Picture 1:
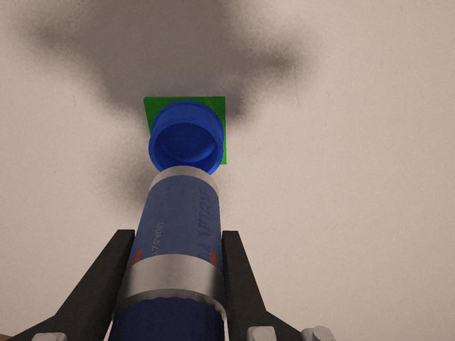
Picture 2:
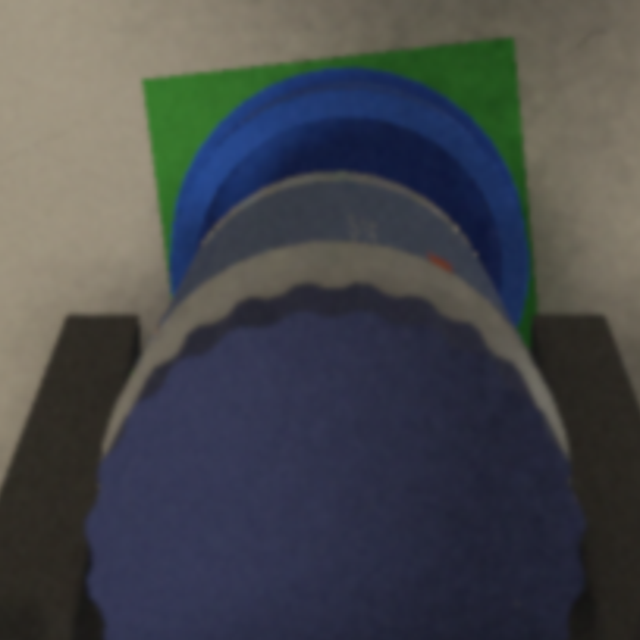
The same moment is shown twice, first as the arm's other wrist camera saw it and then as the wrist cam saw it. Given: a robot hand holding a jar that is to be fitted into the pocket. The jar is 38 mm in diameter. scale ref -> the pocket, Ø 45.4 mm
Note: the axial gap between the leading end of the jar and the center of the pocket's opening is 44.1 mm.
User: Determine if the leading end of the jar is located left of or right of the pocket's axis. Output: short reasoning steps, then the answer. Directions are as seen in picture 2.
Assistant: Leading end at (335, 325), pocket at (348, 270)
Gap along the axis ≈ 44.1 mm
Pushed straight in, it lands at (336, 267)
Its miss has a component of 12.6 px left
Scale that way ≈ 6.79 px/mm
Offset = 12.6 / 6.79 = 1.9 mm
So: Left
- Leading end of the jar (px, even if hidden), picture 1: (184, 191)
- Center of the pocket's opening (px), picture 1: (186, 152)
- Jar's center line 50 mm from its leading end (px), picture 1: (176, 268)
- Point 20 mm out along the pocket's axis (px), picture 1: (184, 167)
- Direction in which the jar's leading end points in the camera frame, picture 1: [-0.07, -0.56, 0.83]
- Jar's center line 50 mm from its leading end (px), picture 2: (335, 432)
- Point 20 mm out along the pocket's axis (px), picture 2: (349, 294)
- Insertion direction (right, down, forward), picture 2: [0.00, -0.20, 0.98]
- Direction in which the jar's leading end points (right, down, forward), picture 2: [0.00, -0.20, 0.98]
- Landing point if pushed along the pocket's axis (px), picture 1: (189, 153)
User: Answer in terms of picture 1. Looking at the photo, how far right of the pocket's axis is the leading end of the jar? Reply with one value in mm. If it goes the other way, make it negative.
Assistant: +1.9
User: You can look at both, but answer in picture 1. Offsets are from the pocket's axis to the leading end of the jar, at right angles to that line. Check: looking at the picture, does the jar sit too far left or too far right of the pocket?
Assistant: Too far right
